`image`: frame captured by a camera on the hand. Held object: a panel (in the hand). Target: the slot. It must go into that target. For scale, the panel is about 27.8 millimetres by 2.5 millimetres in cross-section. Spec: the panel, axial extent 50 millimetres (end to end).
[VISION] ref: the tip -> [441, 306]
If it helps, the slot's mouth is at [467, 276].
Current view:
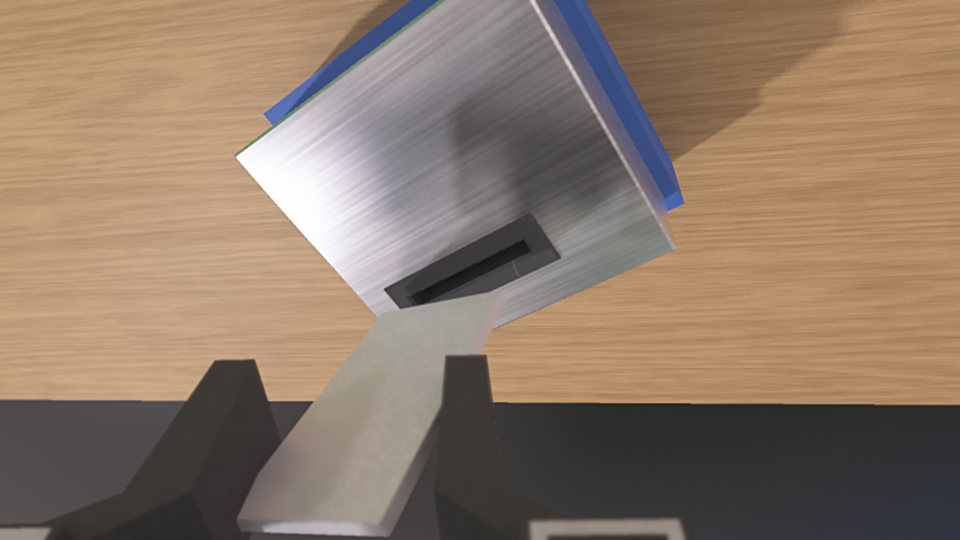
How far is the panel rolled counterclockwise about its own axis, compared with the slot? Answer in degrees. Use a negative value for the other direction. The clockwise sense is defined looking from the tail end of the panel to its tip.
-10
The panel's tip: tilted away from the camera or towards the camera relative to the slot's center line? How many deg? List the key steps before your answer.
If it were straight, the panel would be seen about 39° from end-on
It's seen about 43° from end-on
Its tail end leans 43 - 39 = 4° away from the camera, so its tip points towards the camera
Final answer: Towards, 4°
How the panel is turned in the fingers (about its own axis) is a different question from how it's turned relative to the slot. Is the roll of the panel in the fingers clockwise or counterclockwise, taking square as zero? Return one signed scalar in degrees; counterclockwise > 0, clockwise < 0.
+22
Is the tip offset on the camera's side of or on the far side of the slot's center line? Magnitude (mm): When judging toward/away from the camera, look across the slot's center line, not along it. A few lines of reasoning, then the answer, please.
Tip at [441, 306], slot at [467, 276]
Gap along the axis ≈ 7.0 mm
Pushed straight in, it lands at [448, 286]
Its miss has a component of 15.7 px away from the camera
Scale that way ≈ 3.96 px/mm
Offset = 15.7 / 3.96 = 4.0 mm
Final answer: Far side, 4.0 mm
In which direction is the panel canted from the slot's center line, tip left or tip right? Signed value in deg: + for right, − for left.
+9
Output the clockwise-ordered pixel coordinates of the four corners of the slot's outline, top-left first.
[409, 297], [523, 241], [531, 252], [418, 307]
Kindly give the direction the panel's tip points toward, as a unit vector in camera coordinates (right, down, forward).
[0.32, -0.52, 0.79]
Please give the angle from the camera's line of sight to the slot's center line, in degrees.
35°
